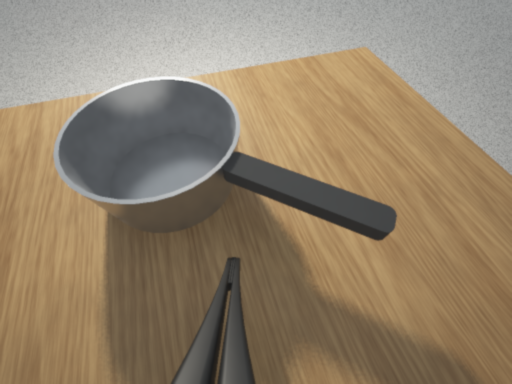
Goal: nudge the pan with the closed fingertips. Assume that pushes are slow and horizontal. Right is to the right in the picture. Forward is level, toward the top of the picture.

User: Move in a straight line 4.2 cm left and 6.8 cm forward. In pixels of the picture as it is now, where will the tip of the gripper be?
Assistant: (189, 183)

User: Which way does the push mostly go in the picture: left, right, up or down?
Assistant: up

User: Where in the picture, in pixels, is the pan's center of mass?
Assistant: (172, 162)

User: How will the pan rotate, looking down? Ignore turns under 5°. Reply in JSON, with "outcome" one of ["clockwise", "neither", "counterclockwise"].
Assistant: {"outcome": "neither"}

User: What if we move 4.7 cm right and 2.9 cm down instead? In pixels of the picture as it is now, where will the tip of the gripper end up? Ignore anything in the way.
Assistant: (293, 272)

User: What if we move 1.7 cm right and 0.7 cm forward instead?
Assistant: (257, 251)

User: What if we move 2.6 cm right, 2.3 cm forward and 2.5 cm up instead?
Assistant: (271, 215)

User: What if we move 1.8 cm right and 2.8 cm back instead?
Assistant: (259, 302)

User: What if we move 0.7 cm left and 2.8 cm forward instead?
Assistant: (226, 225)

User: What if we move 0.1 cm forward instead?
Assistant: (234, 259)

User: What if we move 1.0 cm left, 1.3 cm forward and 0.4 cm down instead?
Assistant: (222, 245)
